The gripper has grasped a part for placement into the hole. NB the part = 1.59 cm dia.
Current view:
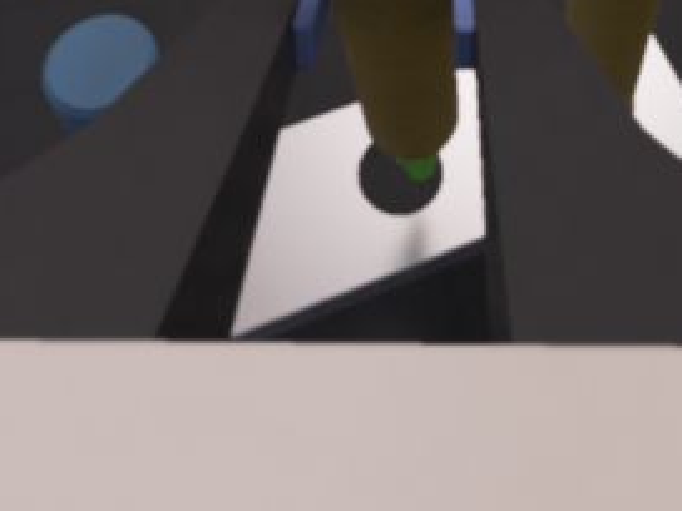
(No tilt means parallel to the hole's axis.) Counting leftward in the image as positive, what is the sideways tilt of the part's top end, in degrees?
2°

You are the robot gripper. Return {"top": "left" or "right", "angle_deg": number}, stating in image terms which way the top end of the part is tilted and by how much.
{"top": "left", "angle_deg": 2}

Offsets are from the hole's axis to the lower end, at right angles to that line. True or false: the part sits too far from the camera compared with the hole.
False

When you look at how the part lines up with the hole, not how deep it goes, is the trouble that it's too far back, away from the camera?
No
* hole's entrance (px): (400, 172)
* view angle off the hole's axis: 23°
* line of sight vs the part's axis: 17°
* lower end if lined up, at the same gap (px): (399, 159)

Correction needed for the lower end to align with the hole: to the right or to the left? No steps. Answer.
left
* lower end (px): (423, 183)
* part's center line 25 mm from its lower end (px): (415, 137)

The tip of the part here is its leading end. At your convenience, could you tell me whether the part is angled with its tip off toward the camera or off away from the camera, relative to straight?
Away
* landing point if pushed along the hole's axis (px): (424, 195)
